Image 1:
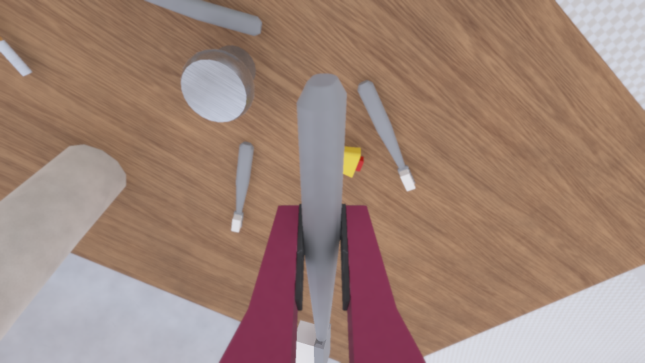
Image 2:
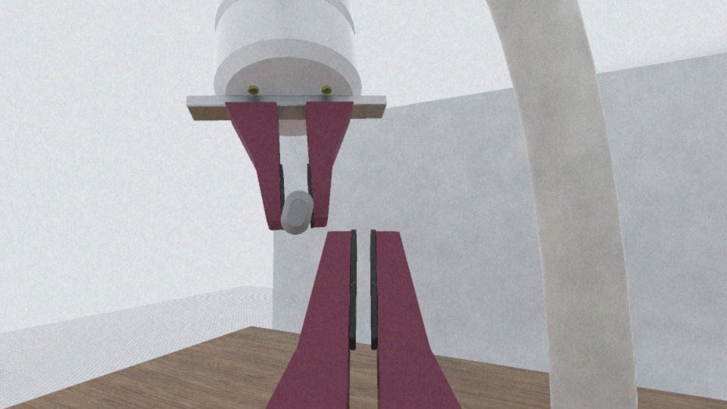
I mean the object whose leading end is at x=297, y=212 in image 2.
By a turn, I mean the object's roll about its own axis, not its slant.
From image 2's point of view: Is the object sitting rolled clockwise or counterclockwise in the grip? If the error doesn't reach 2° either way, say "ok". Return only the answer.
Clockwise

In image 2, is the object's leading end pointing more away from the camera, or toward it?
Toward
